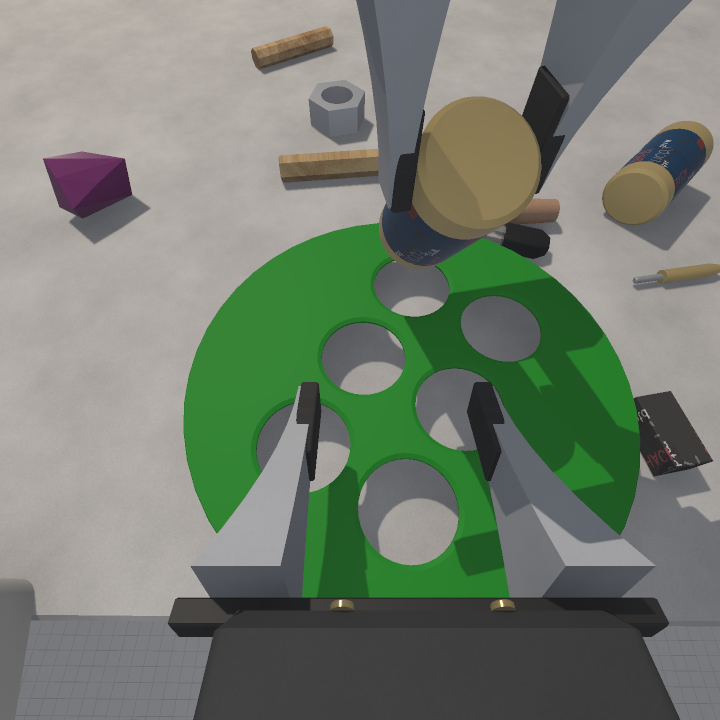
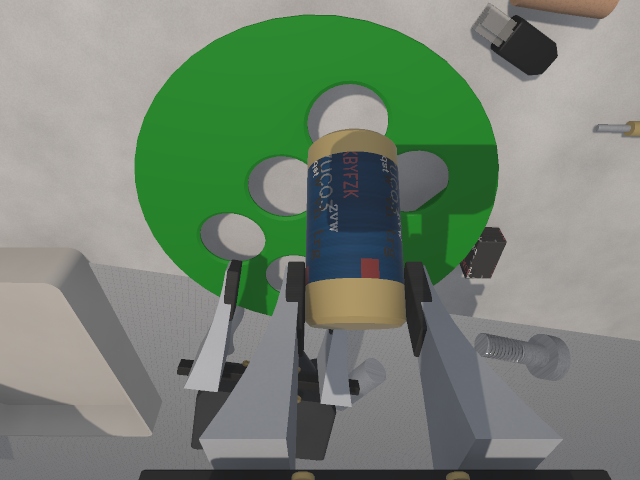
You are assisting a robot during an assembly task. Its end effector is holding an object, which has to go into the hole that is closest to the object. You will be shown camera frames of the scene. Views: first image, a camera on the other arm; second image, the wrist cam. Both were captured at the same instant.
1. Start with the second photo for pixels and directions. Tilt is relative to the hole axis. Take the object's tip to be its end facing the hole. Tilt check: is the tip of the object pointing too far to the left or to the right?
right
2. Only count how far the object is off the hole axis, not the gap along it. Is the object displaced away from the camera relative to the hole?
No
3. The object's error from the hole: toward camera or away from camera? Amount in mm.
Toward camera, 4.6 mm.
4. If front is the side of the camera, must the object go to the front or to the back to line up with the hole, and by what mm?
To the back, 4.6 mm.
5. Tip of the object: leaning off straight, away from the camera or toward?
Toward
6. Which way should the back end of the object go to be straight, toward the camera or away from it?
Toward the camera, by 32°.
